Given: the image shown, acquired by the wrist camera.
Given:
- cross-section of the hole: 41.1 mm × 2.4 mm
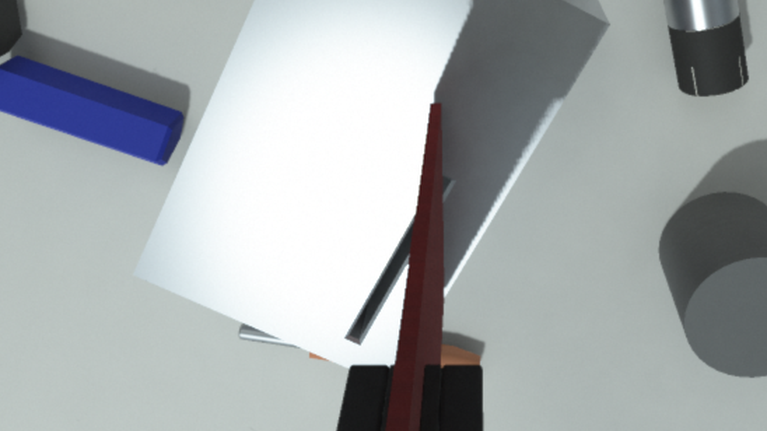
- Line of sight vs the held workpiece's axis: 31°
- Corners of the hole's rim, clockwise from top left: (439, 176), (451, 181), (358, 342), (348, 337)
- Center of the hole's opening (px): (397, 262)
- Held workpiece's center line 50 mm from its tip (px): (420, 407)
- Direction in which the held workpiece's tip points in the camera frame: [0.00, -0.34, 0.94]
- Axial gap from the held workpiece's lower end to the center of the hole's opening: 1.6 mm

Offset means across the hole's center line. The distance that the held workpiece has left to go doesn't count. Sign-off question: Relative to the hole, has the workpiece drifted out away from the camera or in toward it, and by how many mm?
In toward the camera, 15.2 mm

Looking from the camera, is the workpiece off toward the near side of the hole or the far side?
Near side

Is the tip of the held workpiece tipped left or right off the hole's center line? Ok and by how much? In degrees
Left, 1°
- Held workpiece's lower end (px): (437, 203)
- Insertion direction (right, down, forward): [0.02, -0.32, 0.95]

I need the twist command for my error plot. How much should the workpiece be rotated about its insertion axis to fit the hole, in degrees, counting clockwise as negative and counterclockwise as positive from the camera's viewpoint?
-28°

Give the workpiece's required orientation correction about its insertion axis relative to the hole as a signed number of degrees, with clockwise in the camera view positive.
28°
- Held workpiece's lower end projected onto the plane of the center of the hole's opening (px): (438, 198)
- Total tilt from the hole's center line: 2°
